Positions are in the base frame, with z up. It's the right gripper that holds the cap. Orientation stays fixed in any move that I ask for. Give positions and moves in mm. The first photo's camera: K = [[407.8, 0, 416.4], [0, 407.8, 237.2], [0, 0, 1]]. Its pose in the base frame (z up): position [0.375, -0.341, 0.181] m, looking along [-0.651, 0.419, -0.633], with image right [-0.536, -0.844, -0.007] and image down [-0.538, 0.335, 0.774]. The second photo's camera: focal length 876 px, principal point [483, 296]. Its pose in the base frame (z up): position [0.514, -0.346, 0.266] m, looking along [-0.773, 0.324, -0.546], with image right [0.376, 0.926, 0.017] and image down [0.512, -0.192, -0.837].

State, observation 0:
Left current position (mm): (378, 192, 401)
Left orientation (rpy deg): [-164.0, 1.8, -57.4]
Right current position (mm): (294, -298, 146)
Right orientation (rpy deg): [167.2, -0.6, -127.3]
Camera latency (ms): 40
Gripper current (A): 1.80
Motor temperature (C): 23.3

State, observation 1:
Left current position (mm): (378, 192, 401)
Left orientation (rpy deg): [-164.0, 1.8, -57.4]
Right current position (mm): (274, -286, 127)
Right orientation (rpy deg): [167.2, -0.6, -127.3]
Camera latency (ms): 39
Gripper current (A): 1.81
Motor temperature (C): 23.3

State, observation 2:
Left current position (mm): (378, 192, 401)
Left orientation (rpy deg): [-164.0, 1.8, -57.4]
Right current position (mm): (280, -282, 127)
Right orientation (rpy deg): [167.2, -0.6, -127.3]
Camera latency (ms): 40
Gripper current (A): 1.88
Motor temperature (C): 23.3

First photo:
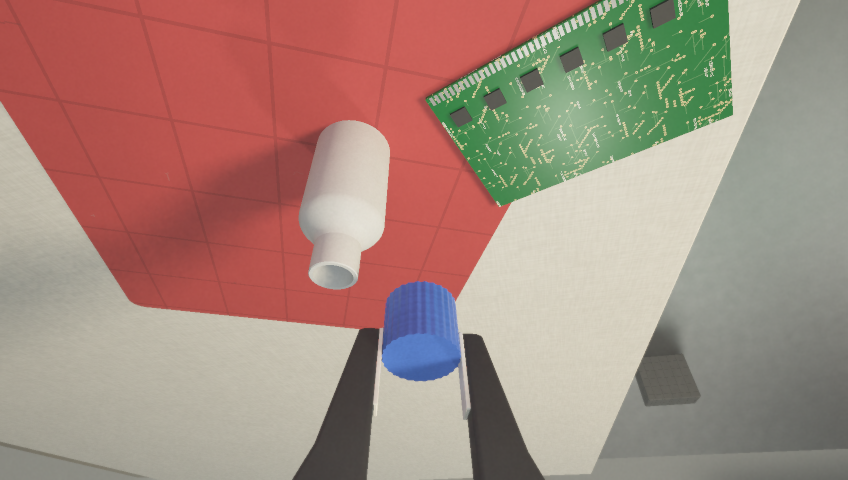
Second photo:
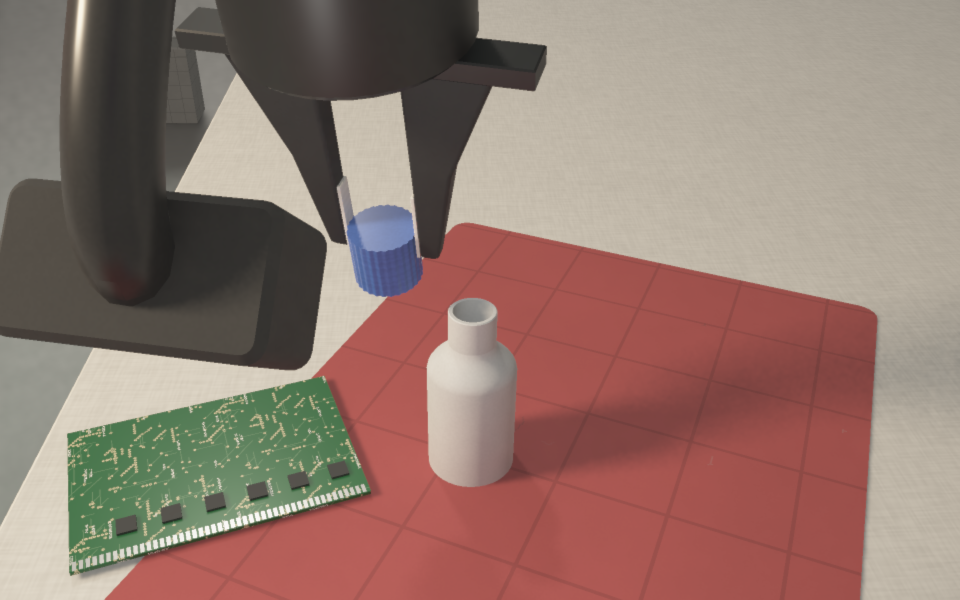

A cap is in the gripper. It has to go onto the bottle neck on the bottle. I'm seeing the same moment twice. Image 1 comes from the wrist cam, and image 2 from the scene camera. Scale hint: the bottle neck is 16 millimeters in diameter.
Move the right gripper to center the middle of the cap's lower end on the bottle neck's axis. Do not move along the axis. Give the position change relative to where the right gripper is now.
(18, 22, 0)
